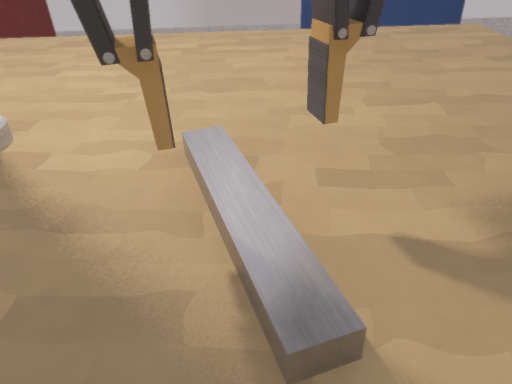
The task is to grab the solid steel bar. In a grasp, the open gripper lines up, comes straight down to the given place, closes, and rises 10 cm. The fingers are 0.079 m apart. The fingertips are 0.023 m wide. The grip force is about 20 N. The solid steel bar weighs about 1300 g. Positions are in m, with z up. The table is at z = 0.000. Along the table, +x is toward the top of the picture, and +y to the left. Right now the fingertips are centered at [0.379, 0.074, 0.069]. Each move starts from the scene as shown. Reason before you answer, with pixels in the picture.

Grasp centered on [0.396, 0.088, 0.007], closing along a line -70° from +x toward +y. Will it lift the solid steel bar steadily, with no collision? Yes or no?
Open fingertips: [172, 219] and [286, 192]
Their height above the table: 0.007 m
Way in: clear.
The fingers overlap it by 0.013 m from their tips.
Width at the pads: 0.034 m
Once gripped, the pads press on it head-on.
Weight: about 1300 g
Center of mass: [242, 209], 0.012 m horizontally from the middle of where it's gripped
The pads can hold that.
Answer: Yes

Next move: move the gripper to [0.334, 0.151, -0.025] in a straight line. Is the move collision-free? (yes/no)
Path of the gripper's tip: [246, 127] to [122, 316]
Height above the table: 0.069 m to -0.025 m
After 0.067 m, a finger hits the solid steel bar at [243, 203].
Answer: no

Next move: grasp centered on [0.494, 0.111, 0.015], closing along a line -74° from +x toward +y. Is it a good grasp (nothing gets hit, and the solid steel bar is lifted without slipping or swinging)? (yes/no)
Open fingertips: [164, 141] and [254, 127]
Their height above the table: 0.015 m
Way in: clear.
The fingers overlap it by 0.006 m from their tips.
Width at the pads: 0.034 m
Once gripped, the pads press on it head-on.
Weight: about 1300 g
Center of mass: [242, 209], 0.109 m horizontally from the middle of where it's gripped
That's more twist than the pads can resist.
Answer: no

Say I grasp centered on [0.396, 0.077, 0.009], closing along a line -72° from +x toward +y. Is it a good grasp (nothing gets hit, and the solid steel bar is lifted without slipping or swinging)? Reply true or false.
Open fingertips: [188, 215] and [303, 190]
Their height above the table: 0.009 m
Way in: clear.
The fingers overlap it by 0.012 m from their tips.
Width at the pads: 0.034 m
Once gripped, the pads press on it head-on.
Weight: about 1300 g
Center of mass: [242, 209], 0.008 m horizontally from the middle of where it's gripped
The pads can hold that.
Answer: true

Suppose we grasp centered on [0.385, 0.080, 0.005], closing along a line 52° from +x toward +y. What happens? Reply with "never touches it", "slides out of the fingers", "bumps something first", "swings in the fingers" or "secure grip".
Open fingertips: [199, 197] and [295, 239]
Their height above the table: 0.005 m
Way in: a finger hits the solid steel bar at [202, 175].
Answer: bumps something first

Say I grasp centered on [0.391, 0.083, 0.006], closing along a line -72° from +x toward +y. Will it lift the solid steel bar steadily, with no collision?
Open fingertips: [179, 223] and [295, 198]
Their height above the table: 0.006 m
Way in: clear.
The fingers overlap it by 0.015 m from their tips.
Width at the pads: 0.035 m
Once gripped, the pads press on it head-on.
Weight: about 1300 g
Center of mass: [242, 209], 0.005 m horizontally from the middle of where it's gripped
The pads can hold that.
Answer: Yes
